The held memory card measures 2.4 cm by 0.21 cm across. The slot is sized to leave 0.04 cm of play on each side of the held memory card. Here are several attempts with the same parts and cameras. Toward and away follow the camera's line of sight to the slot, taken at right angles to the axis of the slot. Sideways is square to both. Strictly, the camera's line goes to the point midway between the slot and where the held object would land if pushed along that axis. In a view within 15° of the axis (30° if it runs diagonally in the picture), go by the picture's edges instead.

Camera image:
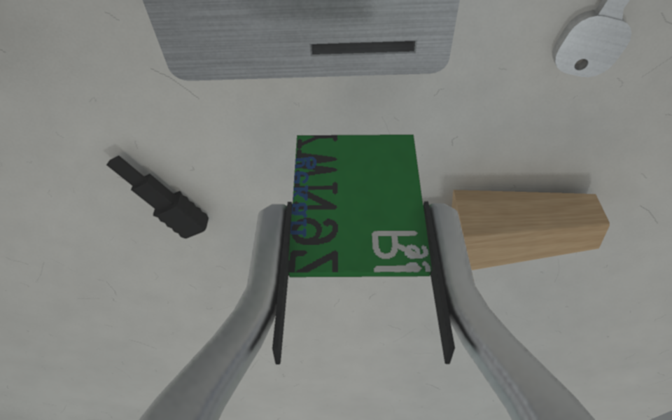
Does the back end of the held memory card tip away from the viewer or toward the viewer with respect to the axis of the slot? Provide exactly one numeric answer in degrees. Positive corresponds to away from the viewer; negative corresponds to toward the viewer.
0
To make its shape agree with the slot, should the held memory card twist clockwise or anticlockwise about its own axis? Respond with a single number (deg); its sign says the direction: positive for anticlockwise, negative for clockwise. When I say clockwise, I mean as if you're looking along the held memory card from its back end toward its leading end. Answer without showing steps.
2
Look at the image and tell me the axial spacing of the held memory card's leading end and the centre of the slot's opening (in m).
0.0287 m

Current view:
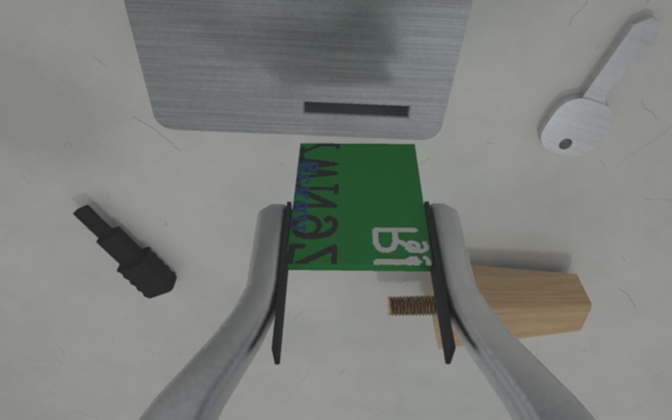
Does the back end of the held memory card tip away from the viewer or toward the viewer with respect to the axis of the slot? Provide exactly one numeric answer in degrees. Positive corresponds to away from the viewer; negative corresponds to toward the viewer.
0
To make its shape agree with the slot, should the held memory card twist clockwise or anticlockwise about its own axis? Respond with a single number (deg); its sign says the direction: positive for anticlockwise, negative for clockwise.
-3
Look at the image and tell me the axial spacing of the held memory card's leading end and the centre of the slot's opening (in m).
0.0163 m

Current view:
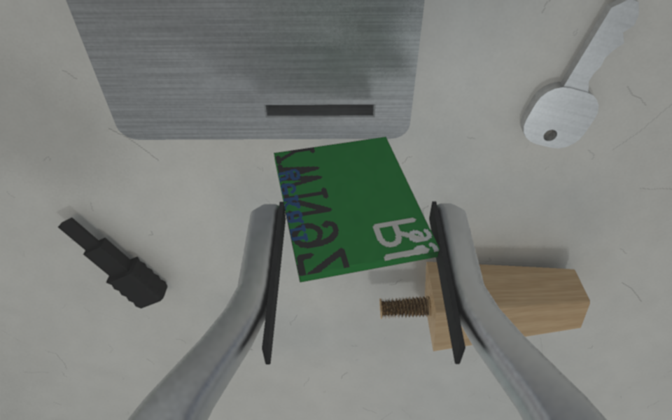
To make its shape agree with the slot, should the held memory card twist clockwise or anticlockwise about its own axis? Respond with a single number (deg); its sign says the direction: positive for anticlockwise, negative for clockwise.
0
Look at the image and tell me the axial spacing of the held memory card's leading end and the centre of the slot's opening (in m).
0.0140 m

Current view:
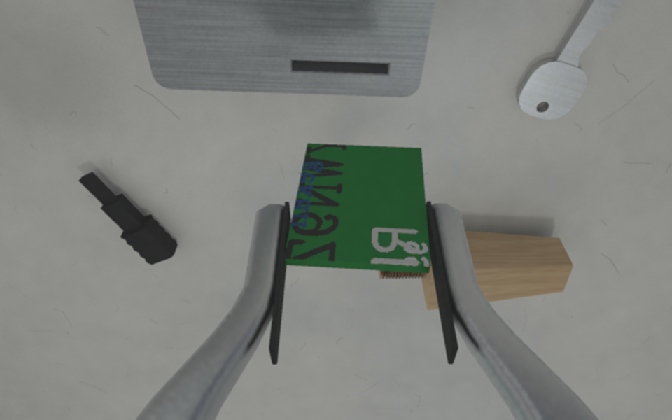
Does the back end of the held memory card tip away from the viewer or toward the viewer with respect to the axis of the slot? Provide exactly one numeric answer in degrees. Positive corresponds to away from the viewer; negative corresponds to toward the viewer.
-2
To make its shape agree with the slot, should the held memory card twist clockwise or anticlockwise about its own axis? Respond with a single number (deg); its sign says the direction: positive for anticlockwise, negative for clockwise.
-3
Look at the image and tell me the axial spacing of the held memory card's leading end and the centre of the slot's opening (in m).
0.0315 m

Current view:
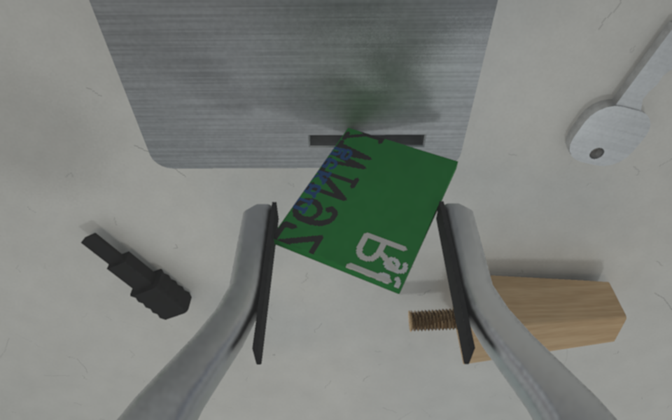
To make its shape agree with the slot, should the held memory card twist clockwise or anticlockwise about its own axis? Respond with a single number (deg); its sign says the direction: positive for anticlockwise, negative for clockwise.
0
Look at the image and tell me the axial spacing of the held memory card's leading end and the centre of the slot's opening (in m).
0.0053 m

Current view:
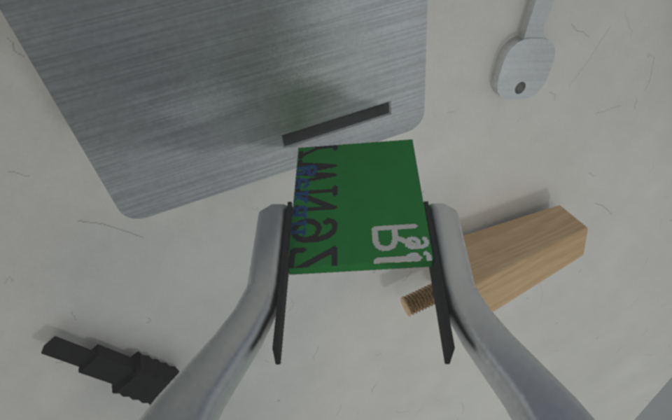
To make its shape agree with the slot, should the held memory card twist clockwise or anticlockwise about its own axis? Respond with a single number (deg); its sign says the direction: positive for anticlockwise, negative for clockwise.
0
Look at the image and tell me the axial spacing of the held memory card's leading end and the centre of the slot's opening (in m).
0.0065 m

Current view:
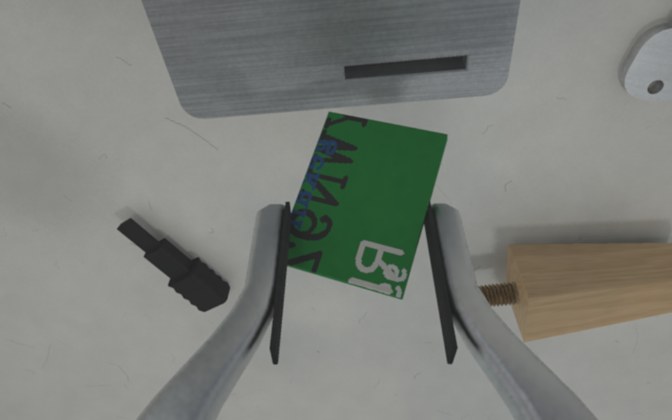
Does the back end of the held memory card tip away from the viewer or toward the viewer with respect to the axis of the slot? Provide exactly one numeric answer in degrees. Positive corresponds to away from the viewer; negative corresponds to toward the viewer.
24
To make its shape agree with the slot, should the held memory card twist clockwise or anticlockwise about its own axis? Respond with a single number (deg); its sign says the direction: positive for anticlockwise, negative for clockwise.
-1
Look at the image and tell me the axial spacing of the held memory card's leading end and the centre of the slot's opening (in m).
0.0115 m

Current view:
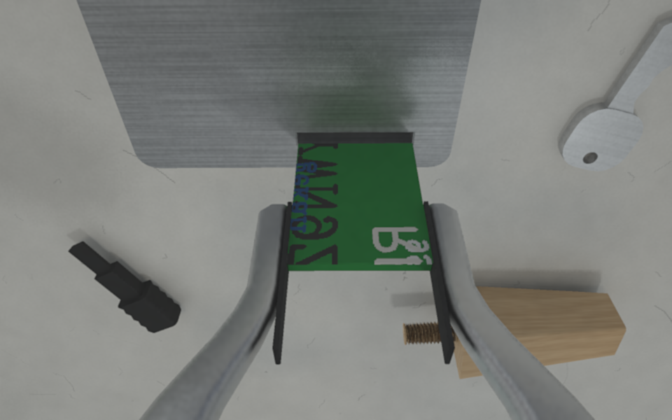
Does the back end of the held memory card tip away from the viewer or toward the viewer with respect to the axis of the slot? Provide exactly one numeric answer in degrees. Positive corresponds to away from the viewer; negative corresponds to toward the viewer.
0
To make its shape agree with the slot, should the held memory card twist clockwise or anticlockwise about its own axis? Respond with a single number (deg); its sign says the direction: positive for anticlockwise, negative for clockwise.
0
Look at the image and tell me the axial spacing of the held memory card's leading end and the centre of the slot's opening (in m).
0.0027 m
